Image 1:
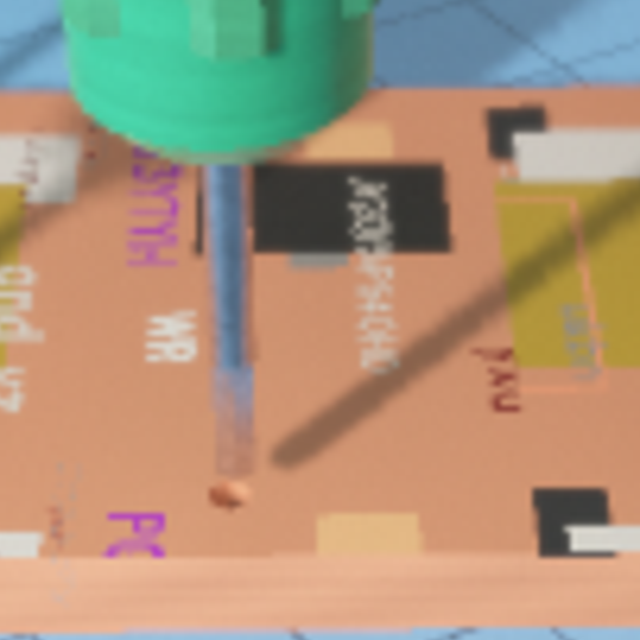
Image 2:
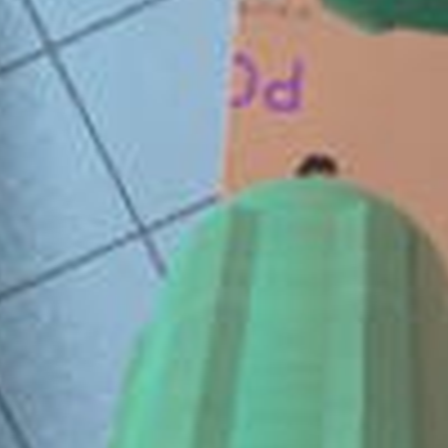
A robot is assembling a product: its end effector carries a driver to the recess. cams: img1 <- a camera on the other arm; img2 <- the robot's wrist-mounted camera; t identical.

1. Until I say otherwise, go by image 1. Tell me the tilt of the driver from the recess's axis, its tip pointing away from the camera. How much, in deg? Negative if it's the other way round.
3
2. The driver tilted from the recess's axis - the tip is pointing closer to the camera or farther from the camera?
Farther
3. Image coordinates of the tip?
(236, 467)
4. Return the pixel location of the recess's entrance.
(230, 495)
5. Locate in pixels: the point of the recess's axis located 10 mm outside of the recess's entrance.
(227, 382)
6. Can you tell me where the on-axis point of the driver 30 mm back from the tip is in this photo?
(222, 110)
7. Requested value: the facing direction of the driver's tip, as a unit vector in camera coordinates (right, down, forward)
[0.01, 0.74, 0.67]
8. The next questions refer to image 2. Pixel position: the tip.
(318, 190)
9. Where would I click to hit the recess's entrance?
(318, 174)
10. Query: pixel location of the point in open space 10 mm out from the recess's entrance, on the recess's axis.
(321, 211)
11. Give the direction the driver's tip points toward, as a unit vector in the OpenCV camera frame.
[0.03, -0.25, 0.97]
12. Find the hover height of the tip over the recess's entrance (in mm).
3 mm
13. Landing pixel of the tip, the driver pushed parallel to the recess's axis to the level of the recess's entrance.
(317, 181)
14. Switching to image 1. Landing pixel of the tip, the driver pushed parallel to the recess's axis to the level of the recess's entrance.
(237, 495)
